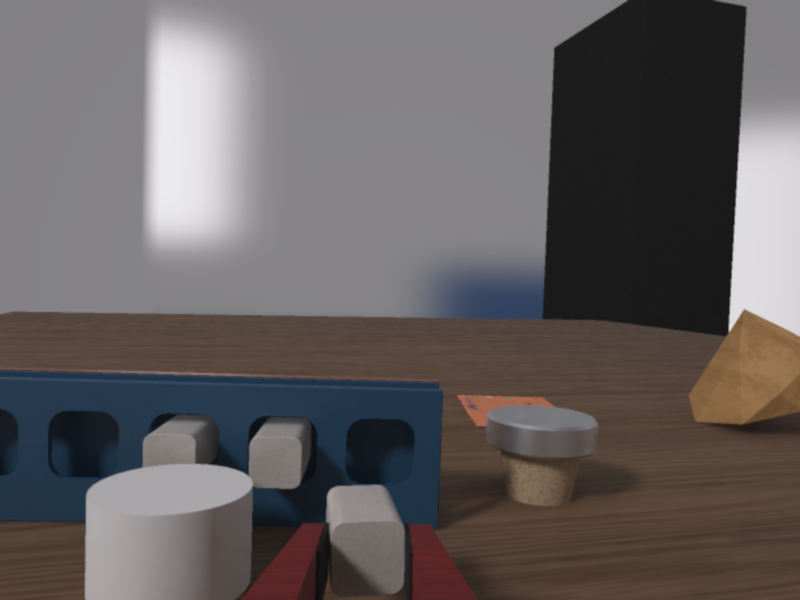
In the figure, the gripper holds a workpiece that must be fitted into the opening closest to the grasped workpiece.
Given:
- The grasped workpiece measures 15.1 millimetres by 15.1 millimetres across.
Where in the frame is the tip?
[358, 516]
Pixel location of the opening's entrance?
[380, 452]
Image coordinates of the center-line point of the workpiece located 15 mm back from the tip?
[363, 538]
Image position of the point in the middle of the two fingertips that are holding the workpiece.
[366, 549]
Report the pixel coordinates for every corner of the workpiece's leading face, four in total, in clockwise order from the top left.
[326, 486], [389, 484], [388, 546], [326, 549]
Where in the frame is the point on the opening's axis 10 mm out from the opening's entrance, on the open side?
[380, 461]
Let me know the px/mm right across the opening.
3.2
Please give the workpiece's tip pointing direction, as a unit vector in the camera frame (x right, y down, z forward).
[-0.14, 0.01, 0.99]
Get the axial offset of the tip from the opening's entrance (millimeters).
46
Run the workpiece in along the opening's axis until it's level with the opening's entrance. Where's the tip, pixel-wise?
[362, 462]
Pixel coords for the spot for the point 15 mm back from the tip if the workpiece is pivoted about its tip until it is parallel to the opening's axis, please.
[356, 542]
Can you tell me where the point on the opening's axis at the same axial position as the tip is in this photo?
[380, 504]
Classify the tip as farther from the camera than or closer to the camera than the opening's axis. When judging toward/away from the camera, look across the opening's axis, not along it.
Farther
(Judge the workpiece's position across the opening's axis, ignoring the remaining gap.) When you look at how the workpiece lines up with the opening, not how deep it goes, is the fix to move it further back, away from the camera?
No
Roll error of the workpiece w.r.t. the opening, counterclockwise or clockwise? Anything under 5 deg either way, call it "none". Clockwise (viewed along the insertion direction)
none
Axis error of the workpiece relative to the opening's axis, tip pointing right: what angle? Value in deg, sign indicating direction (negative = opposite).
-6
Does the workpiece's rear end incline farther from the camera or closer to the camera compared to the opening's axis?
Closer
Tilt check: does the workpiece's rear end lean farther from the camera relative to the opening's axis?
No
